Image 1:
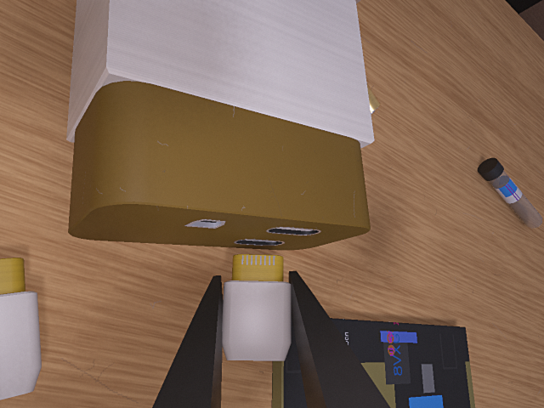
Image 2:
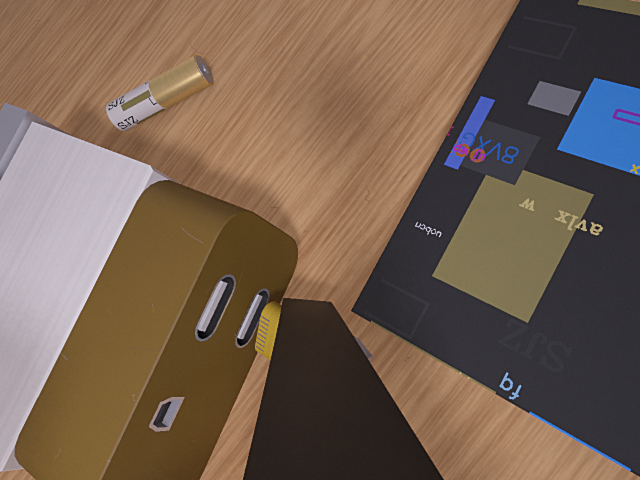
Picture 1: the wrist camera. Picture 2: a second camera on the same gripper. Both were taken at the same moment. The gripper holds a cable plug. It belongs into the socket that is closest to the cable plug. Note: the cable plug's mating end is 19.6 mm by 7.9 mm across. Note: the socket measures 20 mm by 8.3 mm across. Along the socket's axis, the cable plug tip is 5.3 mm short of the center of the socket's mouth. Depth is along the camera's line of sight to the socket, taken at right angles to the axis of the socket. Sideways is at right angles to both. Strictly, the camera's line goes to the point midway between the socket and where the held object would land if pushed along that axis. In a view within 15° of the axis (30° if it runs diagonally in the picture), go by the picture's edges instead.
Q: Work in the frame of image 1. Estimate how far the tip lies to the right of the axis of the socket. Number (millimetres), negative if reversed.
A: -1
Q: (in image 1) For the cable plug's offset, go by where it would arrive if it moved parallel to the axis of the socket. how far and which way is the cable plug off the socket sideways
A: 1 mm left
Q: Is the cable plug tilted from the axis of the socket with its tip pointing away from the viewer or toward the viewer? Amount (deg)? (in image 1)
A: away, 3°
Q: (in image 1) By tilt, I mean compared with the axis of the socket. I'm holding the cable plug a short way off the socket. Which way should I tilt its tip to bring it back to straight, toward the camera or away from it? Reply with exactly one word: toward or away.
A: toward
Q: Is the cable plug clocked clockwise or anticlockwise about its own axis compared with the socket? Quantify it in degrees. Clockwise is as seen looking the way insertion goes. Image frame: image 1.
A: anticlockwise, 32°
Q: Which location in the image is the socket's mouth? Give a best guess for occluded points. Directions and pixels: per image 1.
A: (259, 242)
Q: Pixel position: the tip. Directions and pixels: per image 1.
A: (258, 256)
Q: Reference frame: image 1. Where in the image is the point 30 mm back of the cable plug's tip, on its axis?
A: (256, 338)
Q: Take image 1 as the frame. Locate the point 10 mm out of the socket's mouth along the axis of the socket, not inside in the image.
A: (261, 268)
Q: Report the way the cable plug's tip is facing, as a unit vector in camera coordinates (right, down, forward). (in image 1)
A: [0.01, -0.95, 0.32]
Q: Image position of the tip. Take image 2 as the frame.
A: (265, 326)
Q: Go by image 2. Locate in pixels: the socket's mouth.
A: (252, 318)
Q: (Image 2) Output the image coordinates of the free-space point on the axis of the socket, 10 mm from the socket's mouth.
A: (276, 330)
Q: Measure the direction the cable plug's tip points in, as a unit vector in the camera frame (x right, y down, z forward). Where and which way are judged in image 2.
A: [-0.79, -0.40, 0.47]
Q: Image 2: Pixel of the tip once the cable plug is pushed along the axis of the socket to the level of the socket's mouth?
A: (253, 319)
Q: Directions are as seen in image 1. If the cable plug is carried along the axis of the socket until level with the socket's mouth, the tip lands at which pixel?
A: (257, 242)
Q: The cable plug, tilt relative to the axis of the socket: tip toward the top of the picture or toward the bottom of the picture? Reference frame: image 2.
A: up
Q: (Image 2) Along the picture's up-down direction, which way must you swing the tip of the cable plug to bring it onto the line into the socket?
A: Downward
